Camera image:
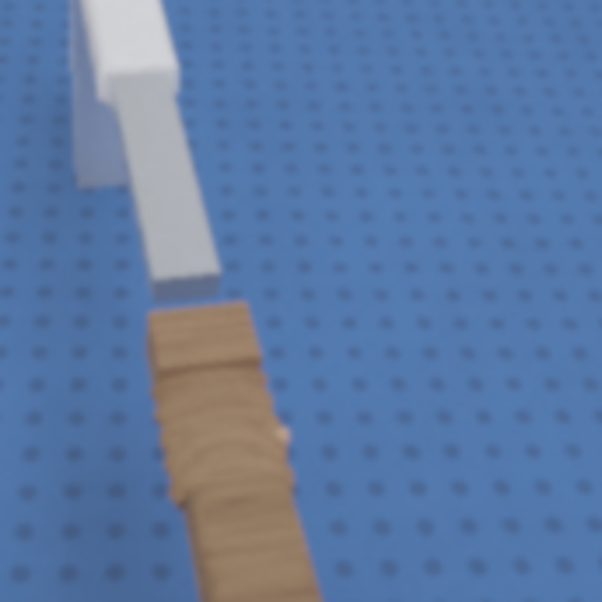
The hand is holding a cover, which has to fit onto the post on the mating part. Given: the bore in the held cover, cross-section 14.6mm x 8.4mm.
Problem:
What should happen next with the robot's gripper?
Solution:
It's lined up and straight, so slide it straight on.
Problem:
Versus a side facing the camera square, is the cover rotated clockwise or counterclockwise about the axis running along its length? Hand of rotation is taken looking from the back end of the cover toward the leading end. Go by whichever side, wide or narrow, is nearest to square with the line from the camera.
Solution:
clockwise
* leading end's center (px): (195, 327)
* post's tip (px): (186, 288)
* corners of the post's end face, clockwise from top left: (153, 279), (220, 272), (218, 296), (152, 304)
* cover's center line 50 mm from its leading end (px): (250, 563)
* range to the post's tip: 24.3 cm
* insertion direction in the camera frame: [-0.21, -0.65, 0.73]
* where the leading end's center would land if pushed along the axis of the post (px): (186, 288)
